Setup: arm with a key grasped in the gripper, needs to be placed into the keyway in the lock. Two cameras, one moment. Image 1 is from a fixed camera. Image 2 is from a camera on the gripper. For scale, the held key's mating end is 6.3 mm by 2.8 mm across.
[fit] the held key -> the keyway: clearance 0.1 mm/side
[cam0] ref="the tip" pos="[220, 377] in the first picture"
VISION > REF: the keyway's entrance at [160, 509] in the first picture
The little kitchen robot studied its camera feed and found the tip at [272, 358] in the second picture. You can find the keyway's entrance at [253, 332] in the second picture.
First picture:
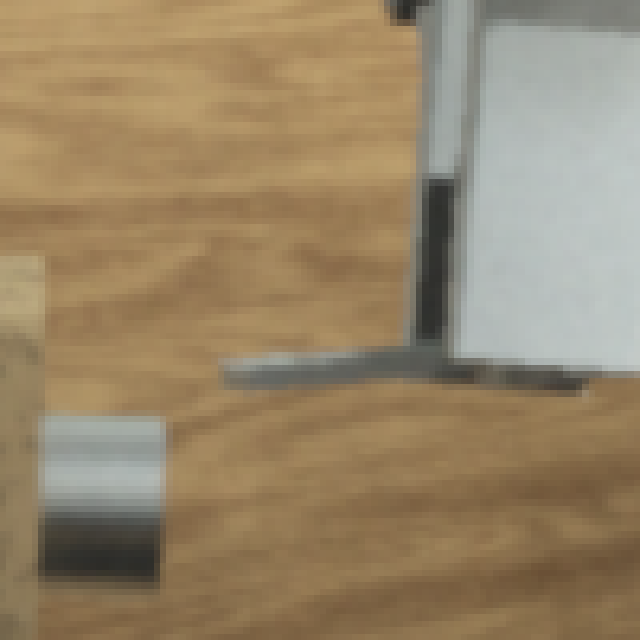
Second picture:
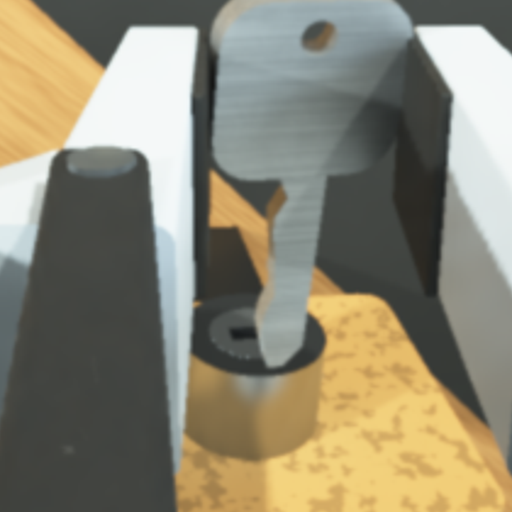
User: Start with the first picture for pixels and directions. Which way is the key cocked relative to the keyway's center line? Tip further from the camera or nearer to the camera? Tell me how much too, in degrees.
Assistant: 1 degree further
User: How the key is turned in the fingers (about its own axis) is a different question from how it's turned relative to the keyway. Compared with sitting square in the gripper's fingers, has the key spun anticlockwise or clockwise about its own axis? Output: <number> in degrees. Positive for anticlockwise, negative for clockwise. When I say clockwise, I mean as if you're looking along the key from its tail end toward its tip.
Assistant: 14
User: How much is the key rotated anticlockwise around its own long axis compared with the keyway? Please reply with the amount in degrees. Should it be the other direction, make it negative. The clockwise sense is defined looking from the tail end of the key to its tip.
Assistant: 3
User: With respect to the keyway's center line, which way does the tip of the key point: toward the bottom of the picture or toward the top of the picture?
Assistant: Down
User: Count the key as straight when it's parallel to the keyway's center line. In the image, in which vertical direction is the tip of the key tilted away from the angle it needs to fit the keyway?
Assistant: Down
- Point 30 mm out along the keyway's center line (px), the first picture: [427, 519]
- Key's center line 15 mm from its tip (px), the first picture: [354, 365]
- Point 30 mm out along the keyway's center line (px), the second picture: [269, 134]
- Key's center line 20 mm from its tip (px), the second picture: [288, 226]
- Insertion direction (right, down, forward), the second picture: [-0.06, 0.91, 0.40]
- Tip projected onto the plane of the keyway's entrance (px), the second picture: [268, 399]
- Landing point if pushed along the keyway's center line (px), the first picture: [165, 375]
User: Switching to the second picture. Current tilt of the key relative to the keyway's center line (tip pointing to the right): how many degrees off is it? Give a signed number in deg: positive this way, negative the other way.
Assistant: -1
